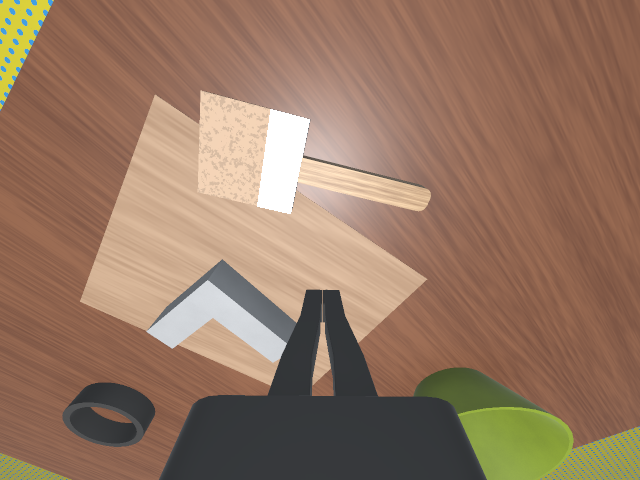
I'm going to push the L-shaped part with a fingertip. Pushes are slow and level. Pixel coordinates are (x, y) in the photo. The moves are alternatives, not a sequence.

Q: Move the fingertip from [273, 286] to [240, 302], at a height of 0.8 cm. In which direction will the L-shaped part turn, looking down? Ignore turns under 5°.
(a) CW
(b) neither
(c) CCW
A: b

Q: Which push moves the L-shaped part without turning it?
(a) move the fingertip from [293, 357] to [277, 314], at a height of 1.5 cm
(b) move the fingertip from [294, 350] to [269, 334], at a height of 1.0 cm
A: (b)

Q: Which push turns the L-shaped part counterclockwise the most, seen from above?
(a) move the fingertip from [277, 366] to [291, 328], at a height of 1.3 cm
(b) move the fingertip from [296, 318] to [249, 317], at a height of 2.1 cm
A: (a)

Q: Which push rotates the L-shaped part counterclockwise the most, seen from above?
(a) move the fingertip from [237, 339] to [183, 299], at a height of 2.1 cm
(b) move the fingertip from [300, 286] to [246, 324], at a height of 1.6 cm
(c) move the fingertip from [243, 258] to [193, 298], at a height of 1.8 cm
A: (c)
